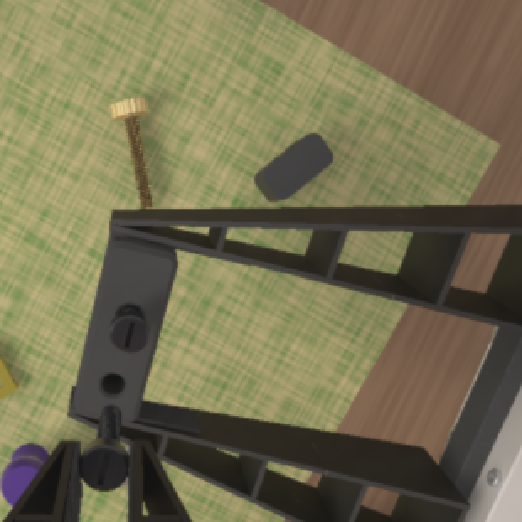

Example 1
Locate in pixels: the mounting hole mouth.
(113, 385)

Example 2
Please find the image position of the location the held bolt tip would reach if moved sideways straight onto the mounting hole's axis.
(110, 422)

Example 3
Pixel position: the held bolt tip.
(111, 414)

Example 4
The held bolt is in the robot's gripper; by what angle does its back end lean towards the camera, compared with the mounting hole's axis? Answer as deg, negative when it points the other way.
8

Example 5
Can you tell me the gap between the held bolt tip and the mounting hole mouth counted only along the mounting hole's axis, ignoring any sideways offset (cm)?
2.18 cm

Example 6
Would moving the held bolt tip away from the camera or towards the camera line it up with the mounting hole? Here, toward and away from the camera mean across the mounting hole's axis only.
away

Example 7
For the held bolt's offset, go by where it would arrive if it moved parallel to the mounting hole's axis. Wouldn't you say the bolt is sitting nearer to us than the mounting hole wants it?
Yes

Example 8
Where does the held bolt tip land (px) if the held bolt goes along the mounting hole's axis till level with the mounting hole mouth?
(114, 378)

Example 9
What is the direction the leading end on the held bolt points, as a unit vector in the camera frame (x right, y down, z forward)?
[0.03, -0.22, 0.97]

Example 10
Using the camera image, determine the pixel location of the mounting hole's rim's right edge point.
(125, 386)

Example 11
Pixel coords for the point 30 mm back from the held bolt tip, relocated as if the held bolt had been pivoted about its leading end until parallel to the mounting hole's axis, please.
(106, 481)

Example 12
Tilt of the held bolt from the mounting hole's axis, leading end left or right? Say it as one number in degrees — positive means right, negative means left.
1

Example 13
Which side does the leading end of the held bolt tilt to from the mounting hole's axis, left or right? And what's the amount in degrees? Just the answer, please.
right, 1 deg

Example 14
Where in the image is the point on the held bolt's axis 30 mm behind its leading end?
(104, 461)
